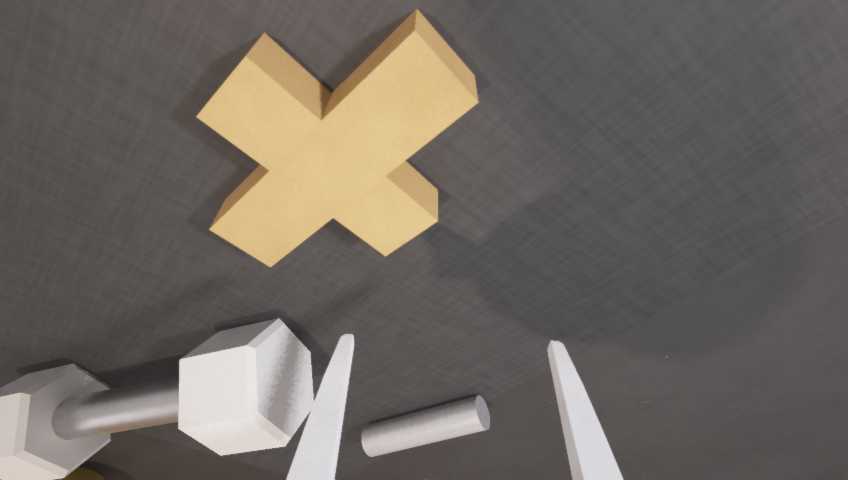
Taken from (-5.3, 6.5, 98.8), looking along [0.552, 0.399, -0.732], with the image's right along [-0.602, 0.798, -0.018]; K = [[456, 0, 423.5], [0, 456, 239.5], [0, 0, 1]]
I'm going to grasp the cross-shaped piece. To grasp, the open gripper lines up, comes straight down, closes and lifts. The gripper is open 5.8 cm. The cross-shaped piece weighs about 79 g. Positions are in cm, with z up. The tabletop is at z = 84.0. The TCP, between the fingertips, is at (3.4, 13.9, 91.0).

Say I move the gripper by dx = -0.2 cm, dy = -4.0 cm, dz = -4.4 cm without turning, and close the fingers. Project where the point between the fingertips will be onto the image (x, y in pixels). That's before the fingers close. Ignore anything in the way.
(356, 182)

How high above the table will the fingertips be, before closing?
2.6 cm

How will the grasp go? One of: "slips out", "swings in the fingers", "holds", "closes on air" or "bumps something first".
closes on air
